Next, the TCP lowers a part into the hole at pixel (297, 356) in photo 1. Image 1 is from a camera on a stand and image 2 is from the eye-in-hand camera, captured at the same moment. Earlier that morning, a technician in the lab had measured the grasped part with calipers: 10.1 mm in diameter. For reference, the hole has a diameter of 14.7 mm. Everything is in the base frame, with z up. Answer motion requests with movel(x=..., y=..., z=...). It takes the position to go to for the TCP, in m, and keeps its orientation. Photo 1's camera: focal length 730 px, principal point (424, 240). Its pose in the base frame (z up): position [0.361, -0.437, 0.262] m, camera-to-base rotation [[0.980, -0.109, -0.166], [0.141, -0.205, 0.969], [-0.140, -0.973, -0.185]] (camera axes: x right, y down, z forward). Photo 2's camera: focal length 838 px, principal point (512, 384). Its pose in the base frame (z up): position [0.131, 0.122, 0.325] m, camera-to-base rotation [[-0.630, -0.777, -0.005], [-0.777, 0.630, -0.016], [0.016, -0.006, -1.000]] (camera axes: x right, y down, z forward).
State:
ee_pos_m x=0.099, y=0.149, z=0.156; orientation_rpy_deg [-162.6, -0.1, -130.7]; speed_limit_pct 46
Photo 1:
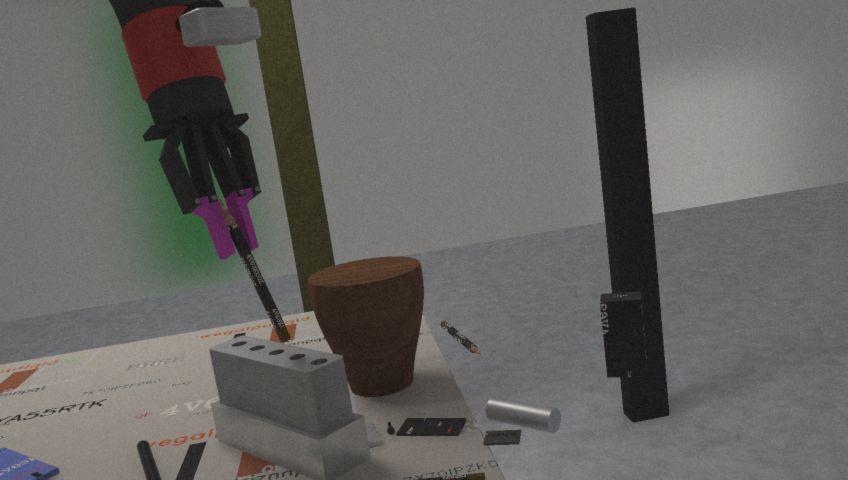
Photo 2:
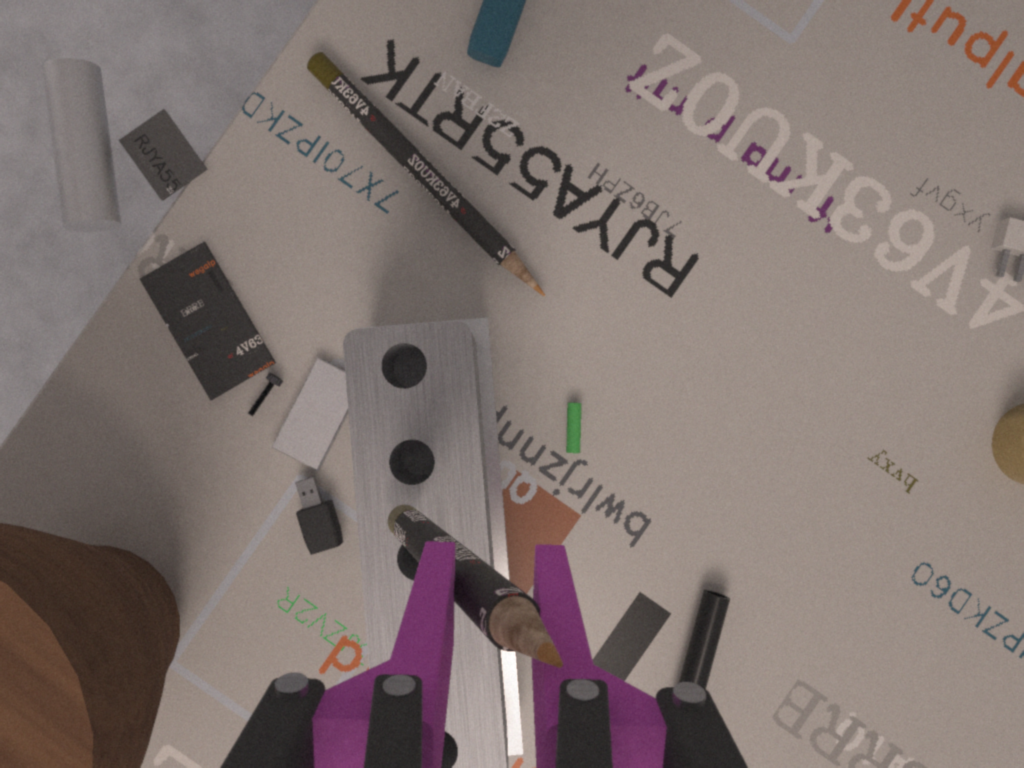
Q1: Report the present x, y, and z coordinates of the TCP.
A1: x=0.099, y=0.149, z=0.156
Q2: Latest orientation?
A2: [-162.6, -0.1, -130.7]
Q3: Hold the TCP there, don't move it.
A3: movel(x=0.099, y=0.149, z=0.156)
